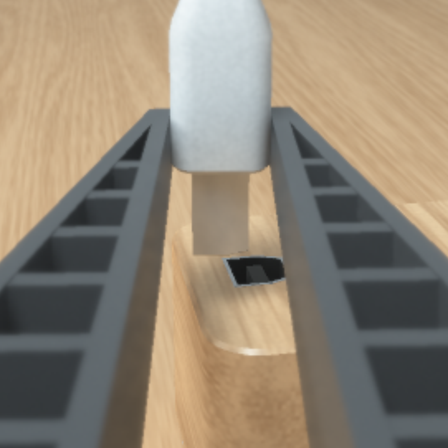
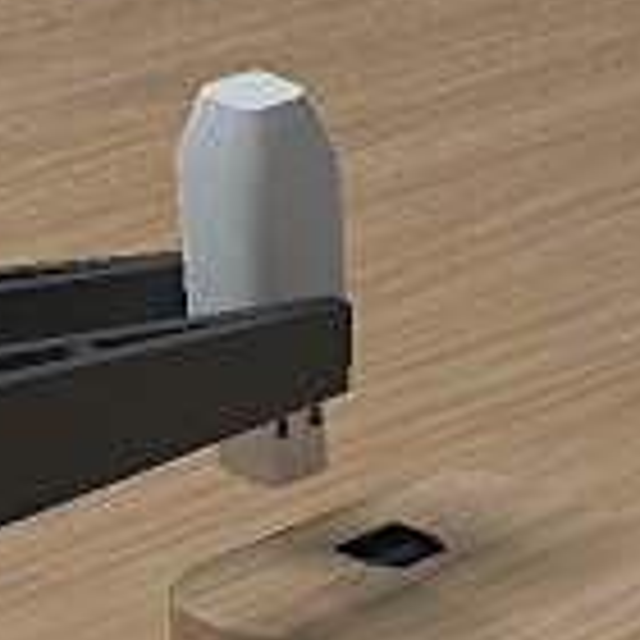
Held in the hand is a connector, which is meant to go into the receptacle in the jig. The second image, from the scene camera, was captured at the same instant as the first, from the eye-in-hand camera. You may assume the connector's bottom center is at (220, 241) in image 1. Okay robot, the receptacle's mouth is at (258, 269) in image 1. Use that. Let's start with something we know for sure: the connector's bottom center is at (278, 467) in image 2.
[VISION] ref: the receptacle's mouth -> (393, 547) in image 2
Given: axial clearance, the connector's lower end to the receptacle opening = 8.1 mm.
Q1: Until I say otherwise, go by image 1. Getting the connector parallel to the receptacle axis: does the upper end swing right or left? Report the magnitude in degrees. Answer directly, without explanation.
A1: left, 1 degree

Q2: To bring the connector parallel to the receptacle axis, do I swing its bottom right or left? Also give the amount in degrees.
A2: right, 1 degree

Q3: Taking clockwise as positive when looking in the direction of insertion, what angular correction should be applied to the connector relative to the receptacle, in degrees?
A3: -10°

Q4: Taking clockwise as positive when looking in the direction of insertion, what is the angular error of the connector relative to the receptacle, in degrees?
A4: 10°

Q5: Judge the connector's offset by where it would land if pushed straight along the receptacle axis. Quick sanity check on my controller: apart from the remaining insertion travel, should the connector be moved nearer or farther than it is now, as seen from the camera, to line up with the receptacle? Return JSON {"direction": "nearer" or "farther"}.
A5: {"direction": "farther"}

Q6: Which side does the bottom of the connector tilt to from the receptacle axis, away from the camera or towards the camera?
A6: away
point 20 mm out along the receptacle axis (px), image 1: (257, 134)
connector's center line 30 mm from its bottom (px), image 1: (220, 24)
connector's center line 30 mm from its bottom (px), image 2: (256, 153)
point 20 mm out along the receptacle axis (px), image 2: (395, 339)
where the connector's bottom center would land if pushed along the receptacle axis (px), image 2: (278, 551)
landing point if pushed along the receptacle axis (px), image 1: (221, 299)

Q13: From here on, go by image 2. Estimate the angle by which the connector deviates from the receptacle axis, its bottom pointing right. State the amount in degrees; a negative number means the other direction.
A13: 3

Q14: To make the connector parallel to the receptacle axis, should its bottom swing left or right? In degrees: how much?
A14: left, 3 degrees
